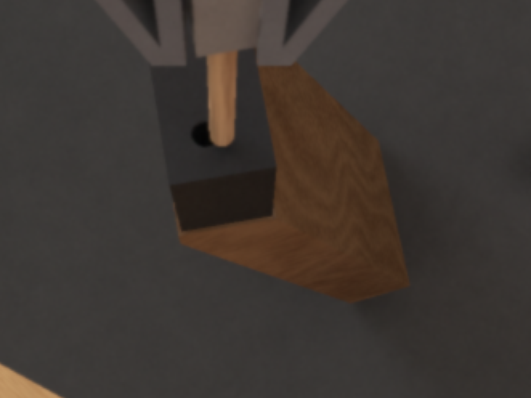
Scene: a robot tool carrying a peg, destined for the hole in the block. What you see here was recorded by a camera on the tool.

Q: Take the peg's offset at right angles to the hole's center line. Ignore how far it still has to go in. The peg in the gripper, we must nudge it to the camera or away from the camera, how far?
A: Away from the camera, 1.7 mm.

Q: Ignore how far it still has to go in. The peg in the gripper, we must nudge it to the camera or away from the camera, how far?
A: Away from the camera, 1.7 mm.

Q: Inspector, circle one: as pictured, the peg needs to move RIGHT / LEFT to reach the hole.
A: Left

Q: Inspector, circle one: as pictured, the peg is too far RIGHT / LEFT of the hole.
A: Right

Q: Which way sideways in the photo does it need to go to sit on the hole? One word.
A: left

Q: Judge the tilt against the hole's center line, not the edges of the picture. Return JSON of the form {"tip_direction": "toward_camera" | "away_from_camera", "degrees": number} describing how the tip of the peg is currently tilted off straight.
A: {"tip_direction": "away_from_camera", "degrees": 2}

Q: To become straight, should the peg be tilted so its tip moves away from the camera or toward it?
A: It should be tilted so its tip moves toward the camera.

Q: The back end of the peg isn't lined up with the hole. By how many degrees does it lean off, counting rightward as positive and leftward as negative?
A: +2°

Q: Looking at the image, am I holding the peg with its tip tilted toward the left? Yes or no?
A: Yes

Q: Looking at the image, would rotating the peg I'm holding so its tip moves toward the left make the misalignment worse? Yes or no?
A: Yes
